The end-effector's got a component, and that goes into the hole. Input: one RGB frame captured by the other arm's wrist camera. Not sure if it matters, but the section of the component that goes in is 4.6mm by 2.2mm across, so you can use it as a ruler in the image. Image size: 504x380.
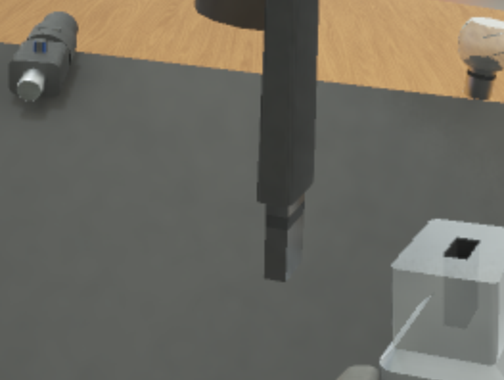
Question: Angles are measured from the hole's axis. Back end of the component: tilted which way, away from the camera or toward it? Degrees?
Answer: Toward the camera, 2°
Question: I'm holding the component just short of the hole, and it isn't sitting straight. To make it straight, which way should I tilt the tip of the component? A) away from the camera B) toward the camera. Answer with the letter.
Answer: B
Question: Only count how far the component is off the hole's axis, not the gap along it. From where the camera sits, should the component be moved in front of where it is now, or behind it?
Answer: behind
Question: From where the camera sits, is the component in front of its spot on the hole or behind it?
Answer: in front
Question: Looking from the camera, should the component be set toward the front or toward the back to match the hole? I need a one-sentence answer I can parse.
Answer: It should be set toward the back.
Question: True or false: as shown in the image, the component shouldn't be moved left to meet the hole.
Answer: True
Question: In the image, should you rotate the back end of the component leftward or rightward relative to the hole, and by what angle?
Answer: Leftward, 6°
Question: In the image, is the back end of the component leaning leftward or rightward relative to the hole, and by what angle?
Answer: Rightward, 6°
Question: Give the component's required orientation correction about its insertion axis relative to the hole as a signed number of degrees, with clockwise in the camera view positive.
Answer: 9°
